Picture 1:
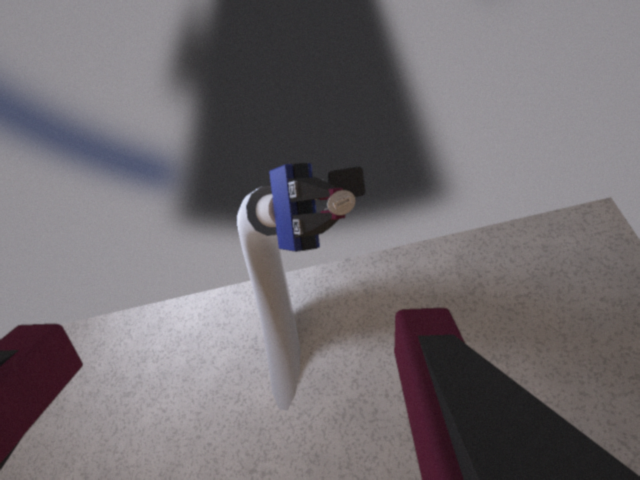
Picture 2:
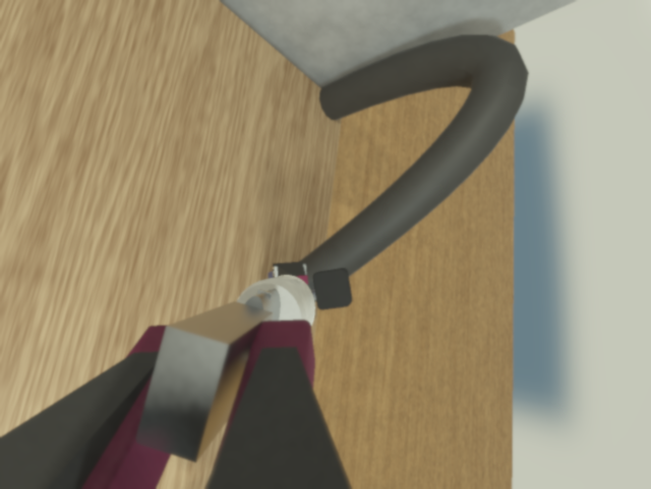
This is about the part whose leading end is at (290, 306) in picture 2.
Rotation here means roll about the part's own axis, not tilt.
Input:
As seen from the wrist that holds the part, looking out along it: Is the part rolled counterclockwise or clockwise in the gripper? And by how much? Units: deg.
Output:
18° clockwise
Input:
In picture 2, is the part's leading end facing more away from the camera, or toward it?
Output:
away
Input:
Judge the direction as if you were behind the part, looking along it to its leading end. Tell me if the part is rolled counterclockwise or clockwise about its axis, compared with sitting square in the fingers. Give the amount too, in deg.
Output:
18° clockwise
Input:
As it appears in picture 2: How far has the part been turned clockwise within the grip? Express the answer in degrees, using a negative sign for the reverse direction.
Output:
18
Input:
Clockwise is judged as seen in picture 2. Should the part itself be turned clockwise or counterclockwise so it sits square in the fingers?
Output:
counterclockwise
